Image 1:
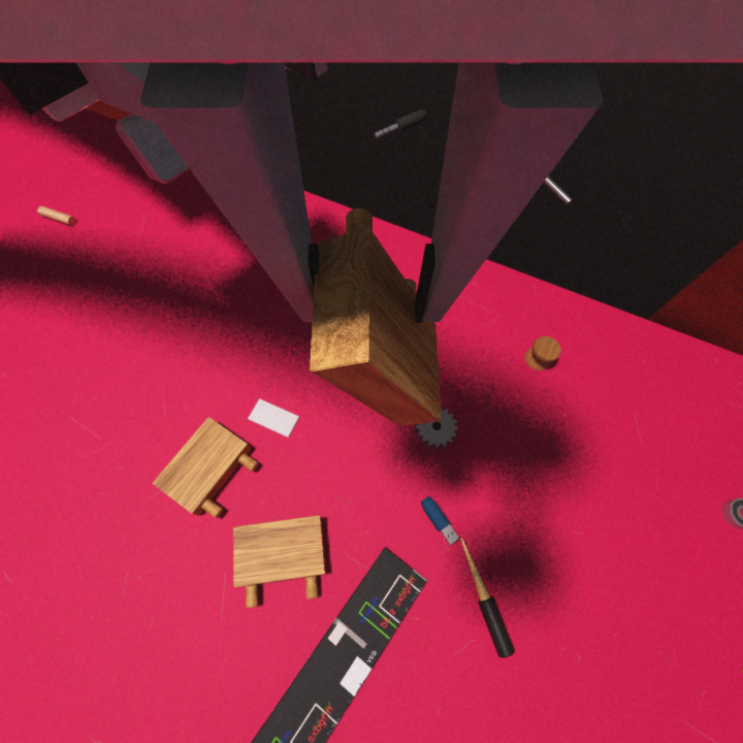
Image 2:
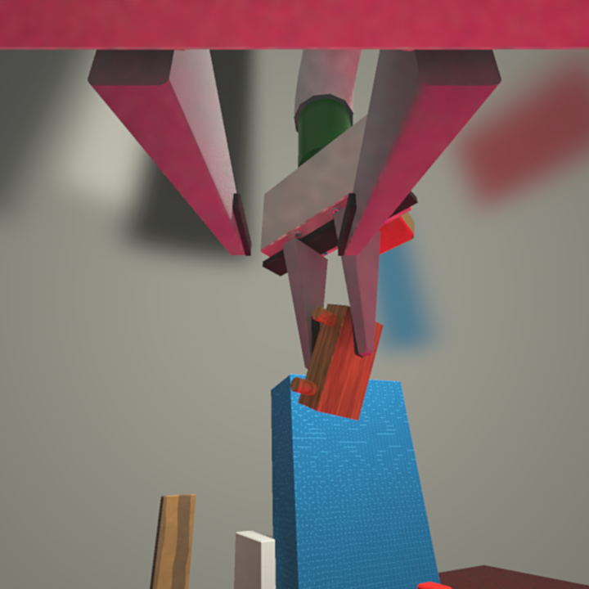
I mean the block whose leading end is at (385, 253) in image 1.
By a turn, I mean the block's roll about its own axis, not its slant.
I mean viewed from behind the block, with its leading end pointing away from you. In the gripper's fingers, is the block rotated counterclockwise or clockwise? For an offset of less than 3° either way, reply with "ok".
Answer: Counterclockwise

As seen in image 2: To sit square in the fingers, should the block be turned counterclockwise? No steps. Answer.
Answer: Yes

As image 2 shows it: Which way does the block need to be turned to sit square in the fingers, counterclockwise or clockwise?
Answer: Counterclockwise

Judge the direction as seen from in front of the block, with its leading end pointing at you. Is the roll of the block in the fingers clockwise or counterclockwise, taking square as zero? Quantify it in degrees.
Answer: Clockwise, 24°
